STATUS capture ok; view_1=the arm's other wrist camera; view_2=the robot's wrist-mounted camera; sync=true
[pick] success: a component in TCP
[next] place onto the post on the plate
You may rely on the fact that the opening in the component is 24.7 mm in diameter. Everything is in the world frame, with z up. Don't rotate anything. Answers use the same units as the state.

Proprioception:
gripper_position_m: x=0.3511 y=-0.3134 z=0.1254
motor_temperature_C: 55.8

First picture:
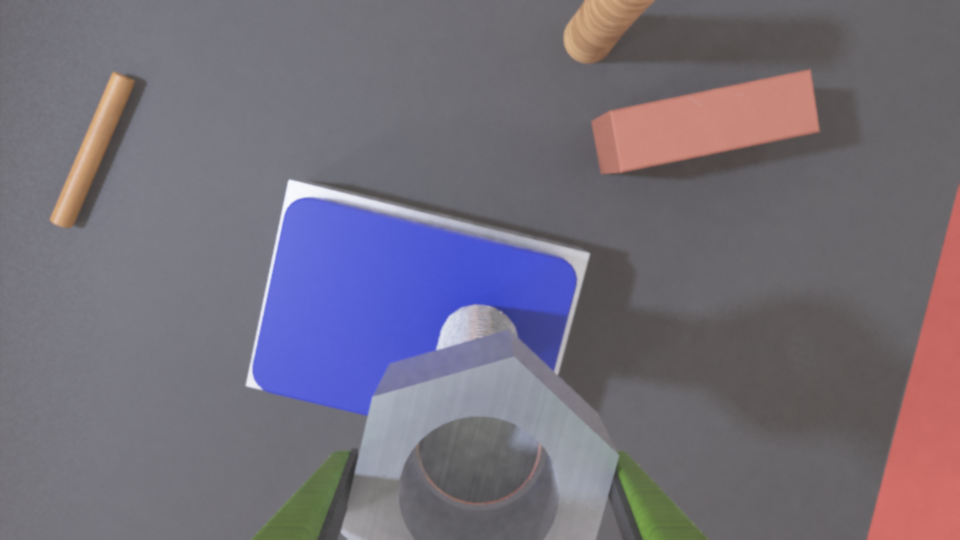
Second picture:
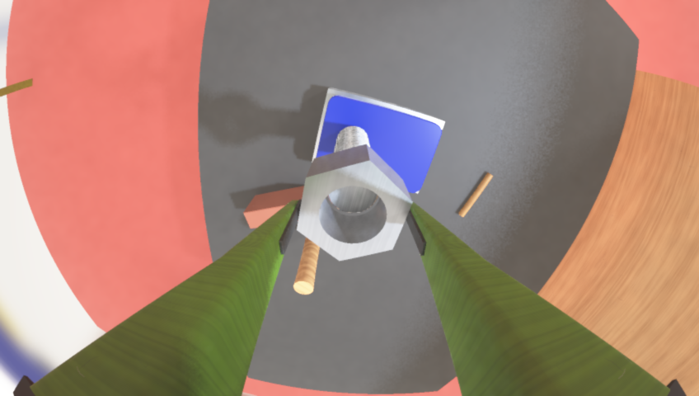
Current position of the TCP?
x=0.3511 y=-0.3134 z=0.1254
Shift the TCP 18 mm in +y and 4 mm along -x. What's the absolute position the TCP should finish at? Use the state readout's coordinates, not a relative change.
x=0.3471 y=-0.2954 z=0.1254
